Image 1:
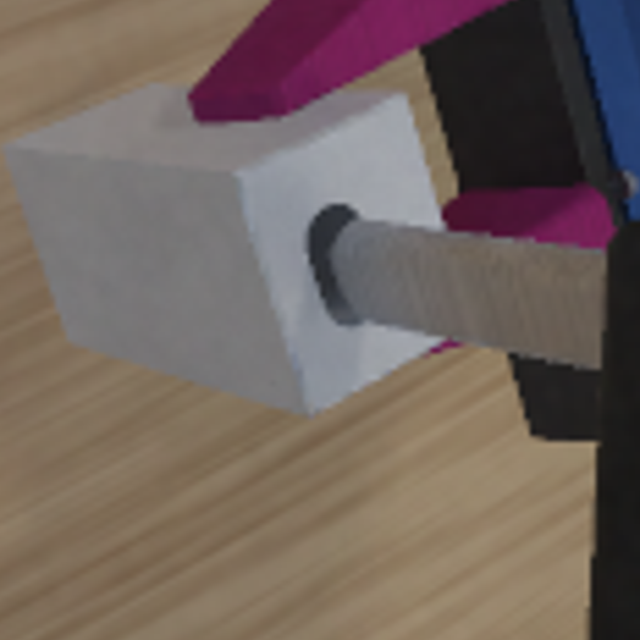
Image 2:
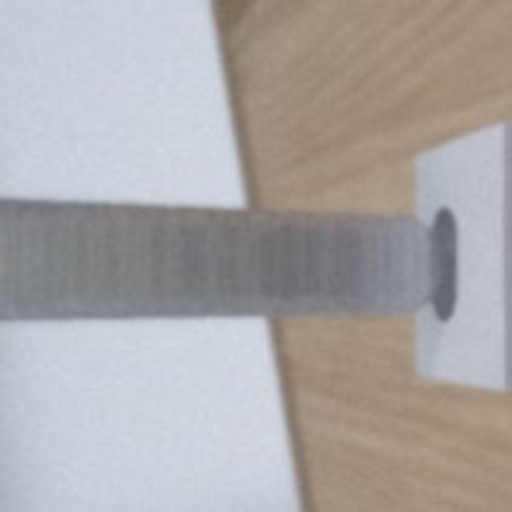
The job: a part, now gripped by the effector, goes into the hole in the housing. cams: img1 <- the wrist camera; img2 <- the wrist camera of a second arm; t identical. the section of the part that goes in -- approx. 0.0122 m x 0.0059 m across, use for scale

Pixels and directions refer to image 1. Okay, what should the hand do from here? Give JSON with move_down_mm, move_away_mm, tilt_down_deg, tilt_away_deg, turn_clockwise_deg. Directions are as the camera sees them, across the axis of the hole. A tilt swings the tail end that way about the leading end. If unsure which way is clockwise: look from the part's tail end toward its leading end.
{"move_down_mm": -0.1, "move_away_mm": 0.0, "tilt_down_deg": 0, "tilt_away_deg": 0, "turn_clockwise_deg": 0}
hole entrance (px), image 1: (344, 266)
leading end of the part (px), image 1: (346, 267)
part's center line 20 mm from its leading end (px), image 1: (458, 287)
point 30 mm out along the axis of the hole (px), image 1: (518, 294)
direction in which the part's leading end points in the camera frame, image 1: [-0.67, 0.03, 0.74]
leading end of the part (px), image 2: (439, 265)
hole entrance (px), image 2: (443, 264)
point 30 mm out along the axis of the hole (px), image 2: (185, 259)
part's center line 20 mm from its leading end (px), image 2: (275, 263)
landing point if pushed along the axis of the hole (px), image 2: (443, 265)
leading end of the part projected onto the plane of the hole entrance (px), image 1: (343, 267)
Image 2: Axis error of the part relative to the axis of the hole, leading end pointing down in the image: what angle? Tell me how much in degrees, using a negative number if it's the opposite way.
0
